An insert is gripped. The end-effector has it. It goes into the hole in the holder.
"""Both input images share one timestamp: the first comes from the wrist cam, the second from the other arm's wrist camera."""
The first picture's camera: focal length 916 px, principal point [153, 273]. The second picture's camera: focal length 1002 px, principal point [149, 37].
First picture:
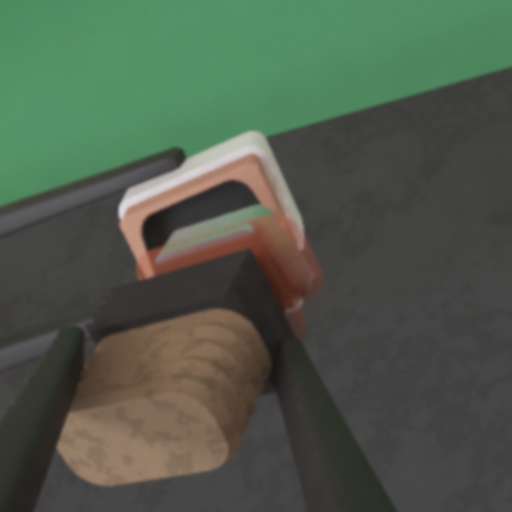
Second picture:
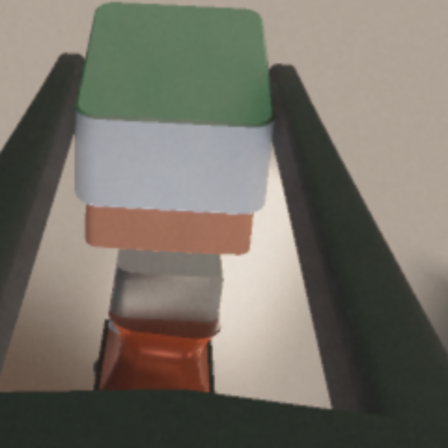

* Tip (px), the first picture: [237, 254]
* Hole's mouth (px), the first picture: [209, 241]
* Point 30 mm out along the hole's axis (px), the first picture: [200, 294]
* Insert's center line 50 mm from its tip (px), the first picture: [148, 419]
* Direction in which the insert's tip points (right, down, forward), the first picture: [0.34, -0.52, 0.78]
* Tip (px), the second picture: [170, 247]
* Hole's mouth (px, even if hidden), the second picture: [170, 186]
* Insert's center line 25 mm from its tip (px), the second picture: [154, 376]
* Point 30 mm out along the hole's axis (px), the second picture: [162, 325]
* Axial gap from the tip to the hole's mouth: 18.8 mm
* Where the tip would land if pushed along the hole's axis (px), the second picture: [175, 159]
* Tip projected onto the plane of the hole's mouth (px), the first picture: [239, 224]

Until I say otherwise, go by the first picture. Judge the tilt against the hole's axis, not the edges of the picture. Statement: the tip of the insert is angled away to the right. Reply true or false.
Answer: true

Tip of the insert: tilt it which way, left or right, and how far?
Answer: 13° to the left

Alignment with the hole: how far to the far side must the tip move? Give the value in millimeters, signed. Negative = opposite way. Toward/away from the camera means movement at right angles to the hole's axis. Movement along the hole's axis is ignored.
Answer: +4.6

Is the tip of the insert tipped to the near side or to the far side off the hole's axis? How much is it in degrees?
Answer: Near side, 13 deg

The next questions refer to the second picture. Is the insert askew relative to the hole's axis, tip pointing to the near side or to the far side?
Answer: Far side

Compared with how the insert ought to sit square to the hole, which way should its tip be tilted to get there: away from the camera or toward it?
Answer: Toward it

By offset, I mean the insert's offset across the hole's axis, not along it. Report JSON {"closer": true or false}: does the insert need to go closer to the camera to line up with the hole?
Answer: {"closer": true}

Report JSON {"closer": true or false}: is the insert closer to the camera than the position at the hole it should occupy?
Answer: {"closer": false}

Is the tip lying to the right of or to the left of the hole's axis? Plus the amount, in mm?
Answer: Right, 0.7 mm
